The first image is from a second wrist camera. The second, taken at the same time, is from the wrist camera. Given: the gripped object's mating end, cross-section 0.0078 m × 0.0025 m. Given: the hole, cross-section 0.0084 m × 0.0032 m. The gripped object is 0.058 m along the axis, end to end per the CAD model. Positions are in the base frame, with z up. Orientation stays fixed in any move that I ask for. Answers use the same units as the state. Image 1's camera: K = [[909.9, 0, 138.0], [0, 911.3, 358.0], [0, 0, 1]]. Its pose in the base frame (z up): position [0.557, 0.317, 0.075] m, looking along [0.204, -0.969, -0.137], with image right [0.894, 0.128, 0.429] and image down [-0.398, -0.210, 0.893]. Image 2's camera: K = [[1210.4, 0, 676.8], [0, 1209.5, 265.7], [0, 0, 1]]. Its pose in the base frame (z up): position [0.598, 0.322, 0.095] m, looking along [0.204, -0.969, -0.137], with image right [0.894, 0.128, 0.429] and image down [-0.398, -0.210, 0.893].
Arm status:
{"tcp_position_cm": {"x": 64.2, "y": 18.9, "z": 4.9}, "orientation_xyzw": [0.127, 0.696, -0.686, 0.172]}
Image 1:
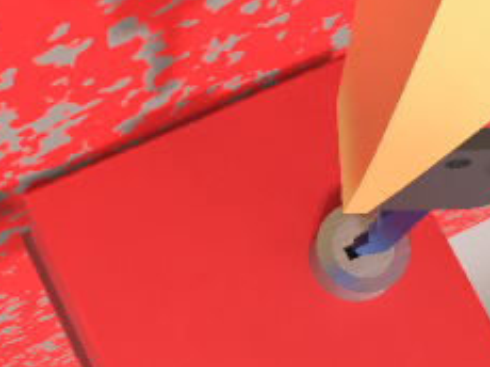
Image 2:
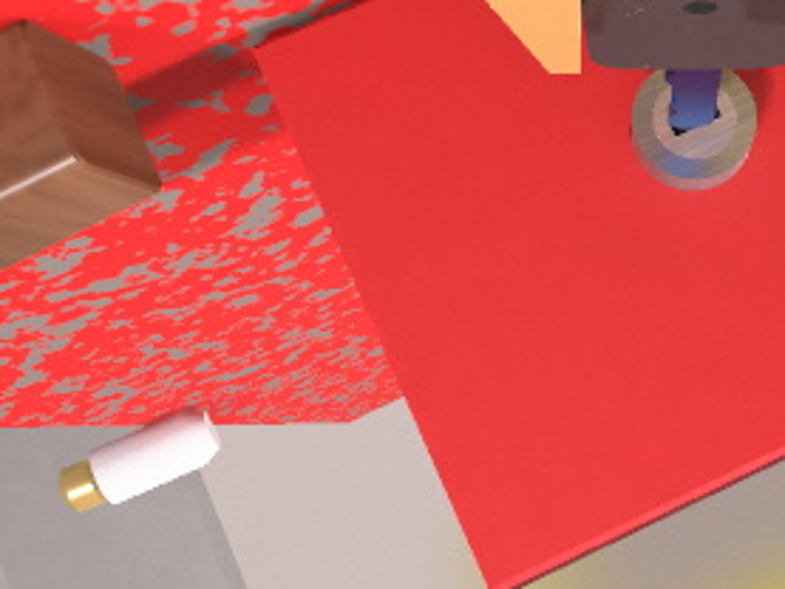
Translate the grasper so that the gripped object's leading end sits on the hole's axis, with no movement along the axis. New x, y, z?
{"x": 64.4, "y": 18.9, "z": 4.7}
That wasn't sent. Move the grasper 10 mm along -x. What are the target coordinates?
{"x": 63.2, "y": 18.9, "z": 4.9}
